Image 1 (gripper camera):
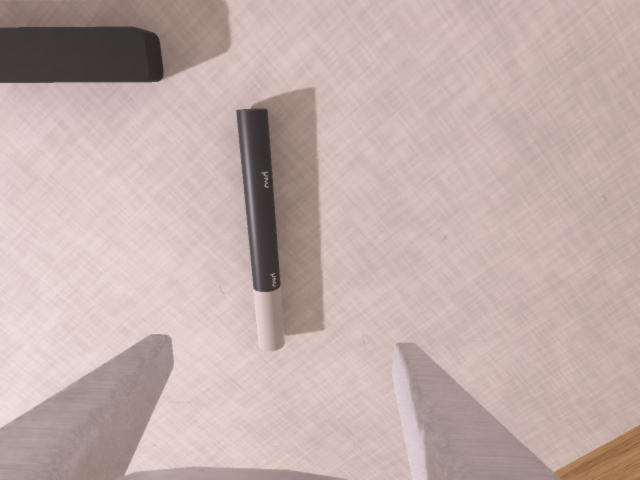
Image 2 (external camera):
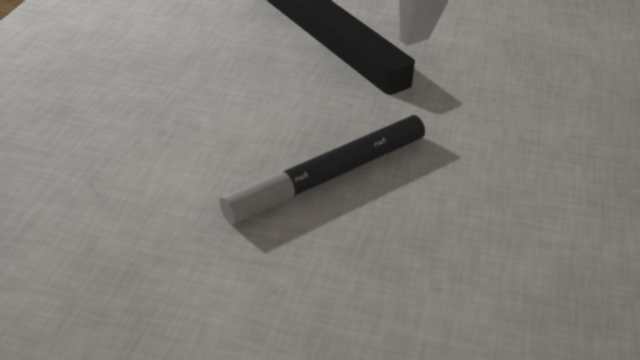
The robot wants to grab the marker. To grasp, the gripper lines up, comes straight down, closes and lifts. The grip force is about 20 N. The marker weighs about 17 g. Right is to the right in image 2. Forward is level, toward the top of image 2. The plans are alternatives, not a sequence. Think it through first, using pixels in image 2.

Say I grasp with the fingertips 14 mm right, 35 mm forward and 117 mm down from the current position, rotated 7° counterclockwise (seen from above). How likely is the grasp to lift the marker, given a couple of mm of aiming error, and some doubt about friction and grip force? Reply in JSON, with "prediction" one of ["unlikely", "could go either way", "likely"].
Open fingertips: (337, 124) and (412, 180)
Their height above the table: 6 mm
Way in: clear.
The fingers overlap it by 10 mm from their tips.
Width at the pads: 16 mm
Once gripped, the pads press on it head-on.
Weight: about 17 g
Center of mass: (328, 166), 34 mm horizontally from the middle of where it's gripped
The pads can hold that.
Answer: {"prediction": "likely"}

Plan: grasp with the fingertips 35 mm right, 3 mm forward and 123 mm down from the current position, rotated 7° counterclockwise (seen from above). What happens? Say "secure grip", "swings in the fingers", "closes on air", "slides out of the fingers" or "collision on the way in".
Open fingertips: (373, 163) and (454, 225)
Their height above the table: 0 mm
Way in: a finger hits the marker at (374, 136).
Answer: collision on the way in

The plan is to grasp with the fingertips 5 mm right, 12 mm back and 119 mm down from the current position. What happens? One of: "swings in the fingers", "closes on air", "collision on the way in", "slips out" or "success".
Open fingertips: (330, 170) and (399, 241)
Their height above the table: 4 mm
Way in: a finger hits the marker at (324, 157).
Answer: collision on the way in

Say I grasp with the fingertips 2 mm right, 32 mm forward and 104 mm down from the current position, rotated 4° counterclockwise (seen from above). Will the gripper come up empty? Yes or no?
Open fingertips: (323, 109) and (393, 167)
Their height above the table: 19 mm
Way in: clear.
Between the pads: nothing. They close 3 mm short of it.
Answer: Yes

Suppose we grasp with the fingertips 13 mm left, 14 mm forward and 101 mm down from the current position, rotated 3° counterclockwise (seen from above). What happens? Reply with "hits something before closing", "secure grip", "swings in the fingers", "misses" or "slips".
Open fingertips: (299, 121) and (368, 183)
Their height above the table: 21 mm
Way in: clear.
Between the pads: nothing. They close 5 mm short of it.
Answer: misses
